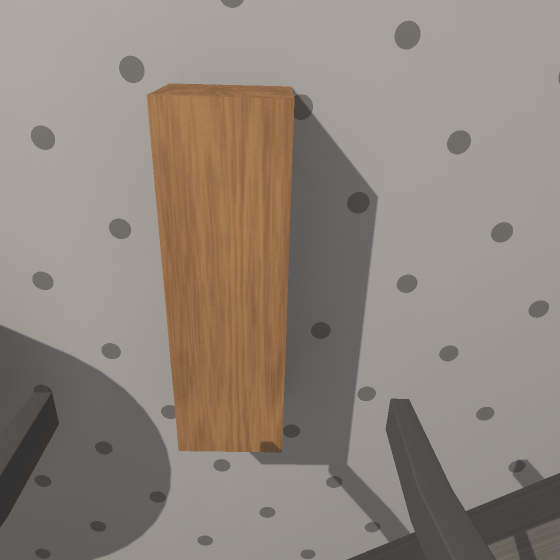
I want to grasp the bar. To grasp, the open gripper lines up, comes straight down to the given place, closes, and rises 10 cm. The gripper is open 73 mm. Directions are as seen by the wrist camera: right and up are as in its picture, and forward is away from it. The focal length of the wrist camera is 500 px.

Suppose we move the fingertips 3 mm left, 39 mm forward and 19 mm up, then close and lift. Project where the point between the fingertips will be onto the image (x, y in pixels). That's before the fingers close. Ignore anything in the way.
(227, 313)

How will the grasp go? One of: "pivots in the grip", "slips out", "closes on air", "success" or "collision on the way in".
closes on air
